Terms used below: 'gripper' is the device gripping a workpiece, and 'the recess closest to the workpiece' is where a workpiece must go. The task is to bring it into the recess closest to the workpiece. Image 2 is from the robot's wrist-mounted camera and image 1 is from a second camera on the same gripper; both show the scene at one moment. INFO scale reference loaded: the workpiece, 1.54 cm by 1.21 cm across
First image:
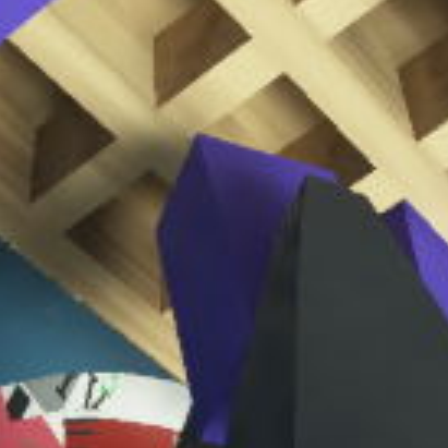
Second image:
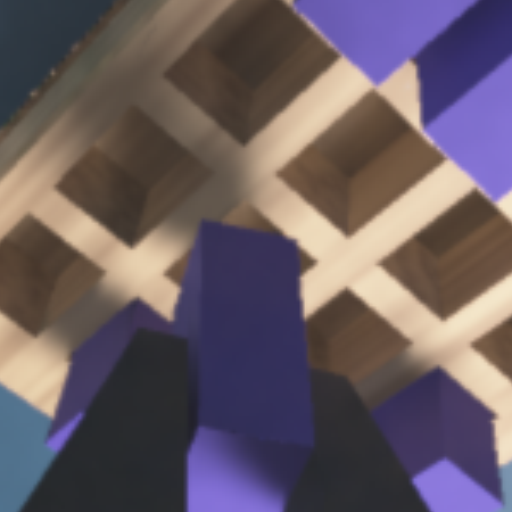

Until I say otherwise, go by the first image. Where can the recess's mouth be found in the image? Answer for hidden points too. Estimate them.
(283, 155)

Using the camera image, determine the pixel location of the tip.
(243, 200)

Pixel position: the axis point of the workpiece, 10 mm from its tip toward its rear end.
(260, 253)

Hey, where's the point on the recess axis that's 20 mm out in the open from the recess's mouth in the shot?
(300, 271)

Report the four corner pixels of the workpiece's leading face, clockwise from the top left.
(196, 132), (332, 171), (287, 264), (154, 229)

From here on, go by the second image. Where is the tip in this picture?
(233, 275)

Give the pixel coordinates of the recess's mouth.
(239, 268)

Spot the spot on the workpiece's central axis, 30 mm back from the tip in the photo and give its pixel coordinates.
(236, 459)

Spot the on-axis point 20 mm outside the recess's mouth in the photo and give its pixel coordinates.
(225, 362)

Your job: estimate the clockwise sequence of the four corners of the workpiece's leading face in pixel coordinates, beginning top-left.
(201, 218), (297, 238), (262, 327), (172, 310)

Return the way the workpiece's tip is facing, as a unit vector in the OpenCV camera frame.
[-0.01, -0.71, 0.70]

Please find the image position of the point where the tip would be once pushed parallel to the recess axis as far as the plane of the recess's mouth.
(239, 236)

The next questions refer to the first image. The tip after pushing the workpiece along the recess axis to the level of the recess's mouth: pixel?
(238, 152)

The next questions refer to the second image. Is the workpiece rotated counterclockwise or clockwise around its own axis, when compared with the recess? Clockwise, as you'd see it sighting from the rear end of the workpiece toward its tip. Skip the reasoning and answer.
counterclockwise

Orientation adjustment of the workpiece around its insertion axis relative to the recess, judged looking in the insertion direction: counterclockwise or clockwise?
clockwise

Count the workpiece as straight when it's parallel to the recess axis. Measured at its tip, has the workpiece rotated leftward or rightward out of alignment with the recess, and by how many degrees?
Leftward, 6.5°

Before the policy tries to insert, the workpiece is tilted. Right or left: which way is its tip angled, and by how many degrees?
Left, 6.5 degrees

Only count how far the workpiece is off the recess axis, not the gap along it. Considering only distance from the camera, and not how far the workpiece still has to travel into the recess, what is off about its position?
It is too close to the camera

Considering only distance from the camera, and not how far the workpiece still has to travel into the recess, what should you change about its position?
Move it farther from the camera

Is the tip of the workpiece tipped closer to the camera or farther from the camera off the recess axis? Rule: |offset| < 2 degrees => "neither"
closer

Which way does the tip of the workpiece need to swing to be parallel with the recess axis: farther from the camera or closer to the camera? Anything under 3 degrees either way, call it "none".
farther
